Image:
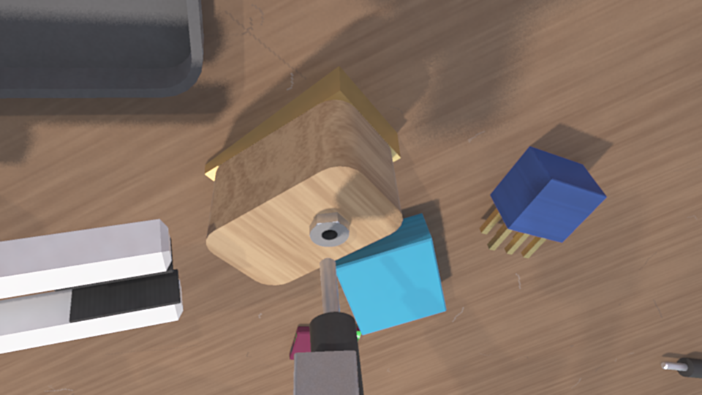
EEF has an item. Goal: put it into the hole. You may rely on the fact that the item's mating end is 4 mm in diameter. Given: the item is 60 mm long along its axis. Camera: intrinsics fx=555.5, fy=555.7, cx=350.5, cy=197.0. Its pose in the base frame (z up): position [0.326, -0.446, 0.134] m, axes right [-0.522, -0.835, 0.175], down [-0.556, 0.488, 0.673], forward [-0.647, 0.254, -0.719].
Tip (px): (327, 261)
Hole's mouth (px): (329, 234)
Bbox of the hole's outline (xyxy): [321, 229, 337, 240]
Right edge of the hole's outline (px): (337, 234)
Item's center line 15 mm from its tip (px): (331, 312)
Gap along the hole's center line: 6.5 mm
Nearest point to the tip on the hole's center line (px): (330, 255)
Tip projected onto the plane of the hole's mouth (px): (326, 240)
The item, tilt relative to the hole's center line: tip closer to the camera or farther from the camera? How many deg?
0.6° farther
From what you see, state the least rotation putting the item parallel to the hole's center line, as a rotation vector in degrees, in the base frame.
[-2, 0, 0]
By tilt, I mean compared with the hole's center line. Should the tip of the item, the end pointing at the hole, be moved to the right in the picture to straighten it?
Yes
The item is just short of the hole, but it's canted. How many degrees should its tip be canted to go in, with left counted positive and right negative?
-1.6°
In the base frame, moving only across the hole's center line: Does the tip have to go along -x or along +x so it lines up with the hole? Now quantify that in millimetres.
1.6 mm +x
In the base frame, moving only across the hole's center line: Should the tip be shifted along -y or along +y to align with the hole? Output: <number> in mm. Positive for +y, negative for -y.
-2.0
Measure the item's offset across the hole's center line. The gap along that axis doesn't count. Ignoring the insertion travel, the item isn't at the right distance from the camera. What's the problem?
It's too far from the camera.
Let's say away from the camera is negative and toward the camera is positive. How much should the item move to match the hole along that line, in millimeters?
+2.4 mm
